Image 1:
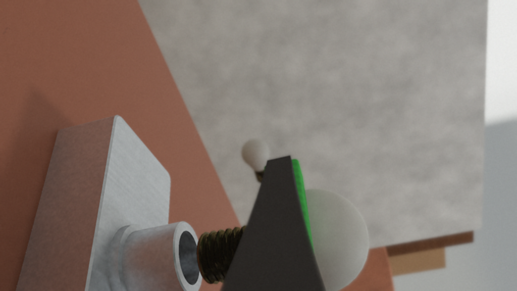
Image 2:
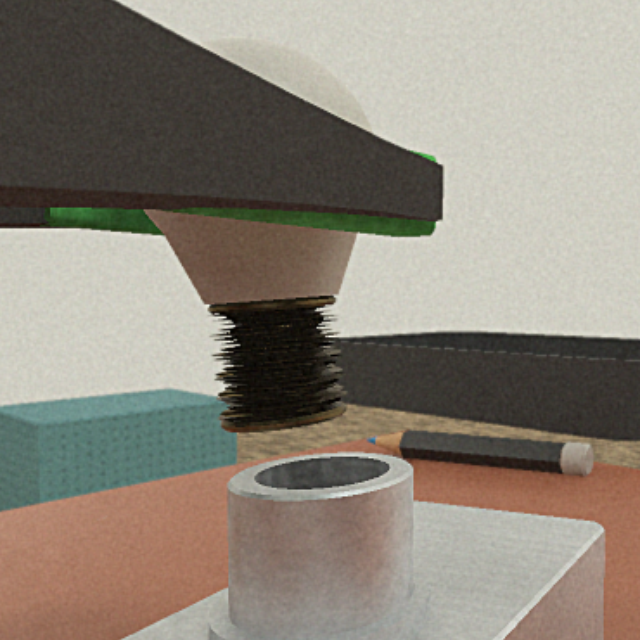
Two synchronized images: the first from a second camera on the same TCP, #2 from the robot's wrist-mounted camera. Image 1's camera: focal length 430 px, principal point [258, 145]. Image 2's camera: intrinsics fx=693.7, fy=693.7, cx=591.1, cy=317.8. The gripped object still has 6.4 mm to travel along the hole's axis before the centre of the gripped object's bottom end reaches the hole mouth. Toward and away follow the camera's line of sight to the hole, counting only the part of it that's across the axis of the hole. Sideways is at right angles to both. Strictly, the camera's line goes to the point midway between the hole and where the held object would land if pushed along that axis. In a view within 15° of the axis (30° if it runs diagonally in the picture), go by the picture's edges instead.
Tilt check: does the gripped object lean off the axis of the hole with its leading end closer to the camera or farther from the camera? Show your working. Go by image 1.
If it were straight, the gripped object would be seen about 71° from end-on
It's seen about 66° from end-on
Its back end leans 71 - 66 = 5° closer to the camera, so its leading end points farther from the camera
Final answer: Farther

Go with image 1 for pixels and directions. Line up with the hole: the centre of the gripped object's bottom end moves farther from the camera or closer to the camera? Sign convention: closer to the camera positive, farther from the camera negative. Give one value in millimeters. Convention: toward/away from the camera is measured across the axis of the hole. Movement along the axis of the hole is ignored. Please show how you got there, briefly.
Image 1: leading end at [207, 258], hole at [189, 257]
Image 2: leading end at [286, 419], hole at [324, 471]
Let g be the gap along the axis, d the offset away from image 1's camera, and s the offset downward in image 1
s ≈ 1.1 mm
In image 1 it looks 4.5 mm out along the axis: 0.93 g + 0.37 d = 4.5
In image 2 it looks -4.1 mm across the axis (right is positive): 0.96 d - 0.26 s = -4.1
Solving: g = 6.4 mm, d = -4.0 mm
Final answer: -4.0

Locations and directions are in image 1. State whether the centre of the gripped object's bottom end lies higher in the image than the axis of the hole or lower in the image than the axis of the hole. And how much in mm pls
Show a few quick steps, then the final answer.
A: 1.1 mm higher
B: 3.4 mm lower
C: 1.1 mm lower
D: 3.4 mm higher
Leading end at [207, 258], hole at [189, 257]
Gap along the axis ≈ 6.4 mm
Pushed straight in, it lands at [184, 262]
Its miss has a component of 4.0 px down in the image
Scale that way ≈ 3.73 px/mm
Offset = 4.0 / 3.73 = 1.1 mm
Final answer: C
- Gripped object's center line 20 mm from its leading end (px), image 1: [278, 246]
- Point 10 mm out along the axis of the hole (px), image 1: [223, 251]
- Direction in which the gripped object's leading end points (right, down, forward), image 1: [-0.94, 0.22, 0.25]
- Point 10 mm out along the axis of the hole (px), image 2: [323, 387]
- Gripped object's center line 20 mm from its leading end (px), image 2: [268, 247]
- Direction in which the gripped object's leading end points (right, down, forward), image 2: [0.07, 1.00, 0.06]
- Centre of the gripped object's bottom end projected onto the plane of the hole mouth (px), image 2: [286, 474]
